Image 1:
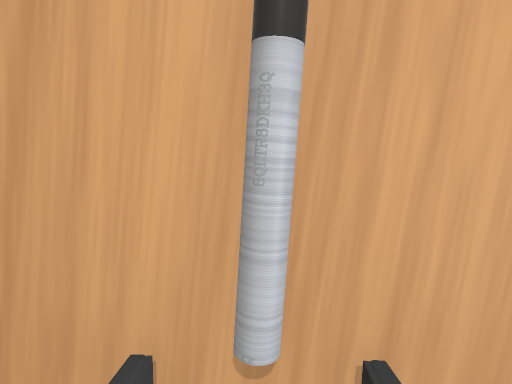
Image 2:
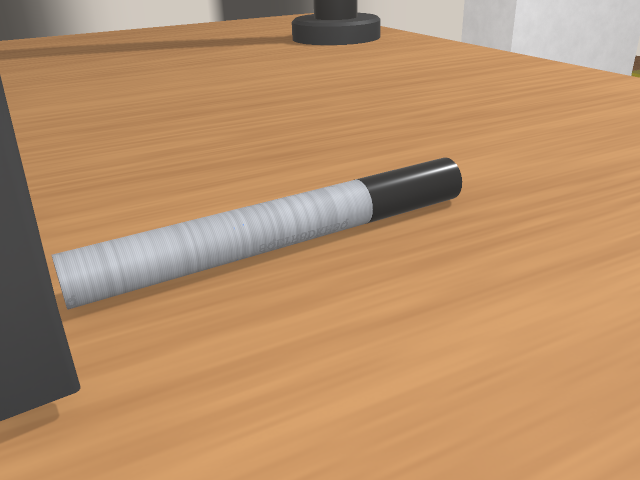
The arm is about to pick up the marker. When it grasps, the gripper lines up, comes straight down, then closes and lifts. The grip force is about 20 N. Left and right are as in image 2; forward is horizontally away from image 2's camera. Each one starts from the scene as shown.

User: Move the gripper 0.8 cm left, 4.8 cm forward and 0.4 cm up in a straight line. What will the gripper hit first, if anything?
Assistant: The marker

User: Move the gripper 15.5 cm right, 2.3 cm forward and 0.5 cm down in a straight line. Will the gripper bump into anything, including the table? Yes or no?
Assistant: Yes

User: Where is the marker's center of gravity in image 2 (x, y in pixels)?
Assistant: (284, 221)

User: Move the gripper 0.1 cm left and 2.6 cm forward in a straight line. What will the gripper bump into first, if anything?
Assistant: Nothing

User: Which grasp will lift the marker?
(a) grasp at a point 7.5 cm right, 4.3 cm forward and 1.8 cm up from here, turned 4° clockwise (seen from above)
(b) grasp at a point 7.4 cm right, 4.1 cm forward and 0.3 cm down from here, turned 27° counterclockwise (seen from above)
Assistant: (b)

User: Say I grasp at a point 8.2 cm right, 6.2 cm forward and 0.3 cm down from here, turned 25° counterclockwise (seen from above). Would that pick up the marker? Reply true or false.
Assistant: true

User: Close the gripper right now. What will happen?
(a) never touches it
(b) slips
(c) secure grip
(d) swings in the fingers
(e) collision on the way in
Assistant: a

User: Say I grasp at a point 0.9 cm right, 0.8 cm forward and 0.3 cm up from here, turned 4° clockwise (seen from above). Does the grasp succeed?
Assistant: Yes.

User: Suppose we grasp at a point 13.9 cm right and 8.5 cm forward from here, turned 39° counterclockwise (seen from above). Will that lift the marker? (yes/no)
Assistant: no

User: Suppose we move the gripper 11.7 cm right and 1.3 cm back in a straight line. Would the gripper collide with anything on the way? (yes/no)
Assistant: yes
